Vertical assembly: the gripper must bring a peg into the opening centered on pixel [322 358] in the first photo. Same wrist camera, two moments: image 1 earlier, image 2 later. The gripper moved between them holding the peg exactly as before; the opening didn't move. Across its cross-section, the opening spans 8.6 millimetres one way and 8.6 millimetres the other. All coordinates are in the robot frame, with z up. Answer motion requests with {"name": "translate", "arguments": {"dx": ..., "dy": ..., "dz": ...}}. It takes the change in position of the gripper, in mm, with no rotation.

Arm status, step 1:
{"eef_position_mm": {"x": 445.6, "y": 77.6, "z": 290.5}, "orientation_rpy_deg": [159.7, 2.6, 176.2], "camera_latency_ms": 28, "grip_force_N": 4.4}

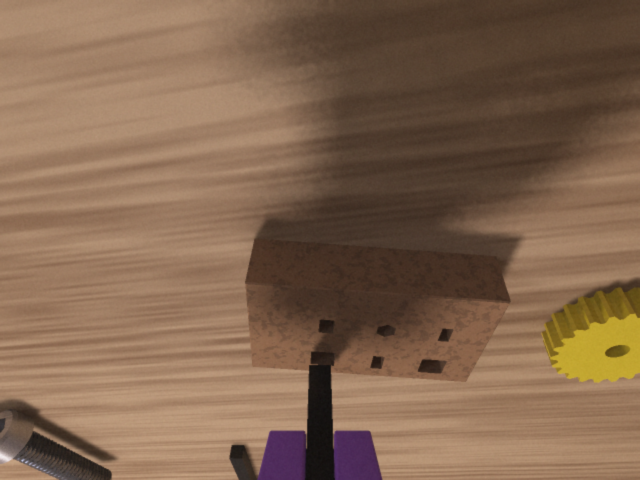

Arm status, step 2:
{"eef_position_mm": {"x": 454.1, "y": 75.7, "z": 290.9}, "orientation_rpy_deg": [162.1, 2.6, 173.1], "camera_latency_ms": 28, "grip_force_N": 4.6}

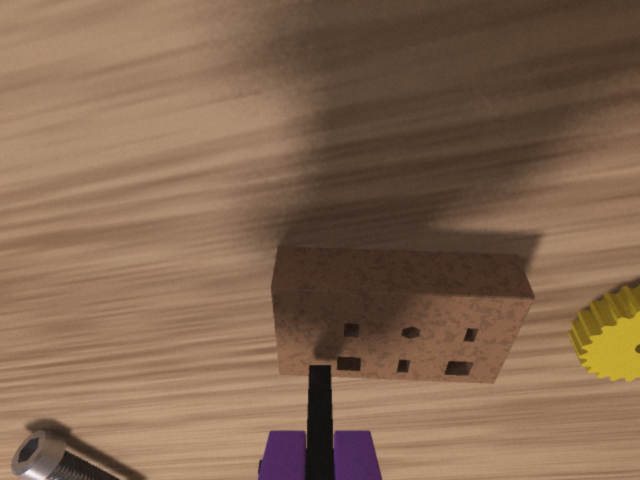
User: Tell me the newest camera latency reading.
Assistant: 28 ms

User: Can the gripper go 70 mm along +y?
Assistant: {"name": "translate", "arguments": {"dx": 0.0, "dy": 70.0, "dz": 0.0}}
